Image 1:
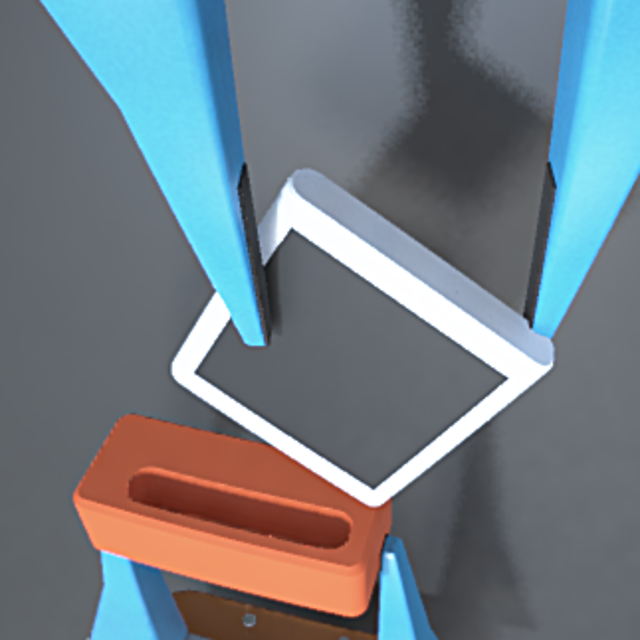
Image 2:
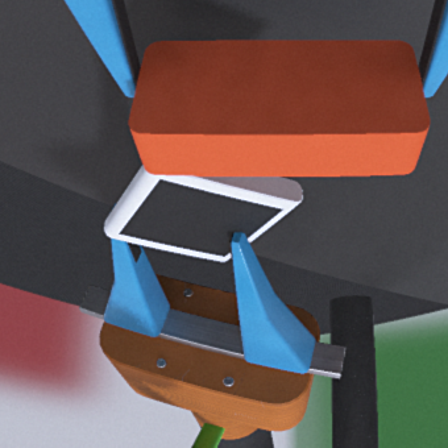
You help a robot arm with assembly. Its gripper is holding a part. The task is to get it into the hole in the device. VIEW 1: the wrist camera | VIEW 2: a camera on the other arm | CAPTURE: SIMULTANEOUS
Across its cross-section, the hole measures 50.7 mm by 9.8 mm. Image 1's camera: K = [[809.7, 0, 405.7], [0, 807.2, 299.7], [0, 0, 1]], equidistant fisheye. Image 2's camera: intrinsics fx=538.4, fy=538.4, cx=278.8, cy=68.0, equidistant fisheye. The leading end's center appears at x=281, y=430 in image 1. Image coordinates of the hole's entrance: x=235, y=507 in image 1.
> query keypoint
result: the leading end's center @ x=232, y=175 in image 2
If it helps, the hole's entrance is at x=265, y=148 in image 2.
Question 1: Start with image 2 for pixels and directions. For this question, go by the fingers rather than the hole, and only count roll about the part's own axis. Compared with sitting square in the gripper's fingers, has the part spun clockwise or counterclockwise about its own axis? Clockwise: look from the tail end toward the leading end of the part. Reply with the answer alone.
clockwise

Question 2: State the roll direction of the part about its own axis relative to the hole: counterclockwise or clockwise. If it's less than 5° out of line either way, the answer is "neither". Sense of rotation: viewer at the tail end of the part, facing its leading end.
neither

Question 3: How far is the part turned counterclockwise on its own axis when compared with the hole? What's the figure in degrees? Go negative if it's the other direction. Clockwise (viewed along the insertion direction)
-3

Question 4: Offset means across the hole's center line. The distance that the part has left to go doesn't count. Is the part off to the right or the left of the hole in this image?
The left

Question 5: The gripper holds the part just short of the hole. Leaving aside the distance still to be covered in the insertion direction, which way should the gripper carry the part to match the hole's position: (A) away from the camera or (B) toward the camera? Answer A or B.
B

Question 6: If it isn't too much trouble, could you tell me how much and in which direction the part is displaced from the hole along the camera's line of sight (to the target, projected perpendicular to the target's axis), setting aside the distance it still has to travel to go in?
6.8 mm away from the camera

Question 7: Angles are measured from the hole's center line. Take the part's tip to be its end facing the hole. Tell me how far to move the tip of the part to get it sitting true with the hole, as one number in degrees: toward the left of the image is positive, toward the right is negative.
31°

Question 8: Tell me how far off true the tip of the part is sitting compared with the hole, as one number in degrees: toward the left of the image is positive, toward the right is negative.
-31°
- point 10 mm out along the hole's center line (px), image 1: x=229, y=478
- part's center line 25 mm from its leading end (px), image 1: x=341, y=363
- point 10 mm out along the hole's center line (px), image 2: x=266, y=169
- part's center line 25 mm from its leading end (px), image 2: x=198, y=210
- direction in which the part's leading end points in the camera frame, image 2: [0.51, -0.60, -0.61]
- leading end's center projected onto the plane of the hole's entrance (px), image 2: x=226, y=130
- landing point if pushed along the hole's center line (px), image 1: x=289, y=497

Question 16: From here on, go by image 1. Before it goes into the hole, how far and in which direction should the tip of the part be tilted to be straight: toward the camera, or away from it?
16° toward the camera

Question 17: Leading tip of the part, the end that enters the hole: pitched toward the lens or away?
Away

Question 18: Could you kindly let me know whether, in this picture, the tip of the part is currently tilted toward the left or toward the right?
The tip is tilted toward the left.
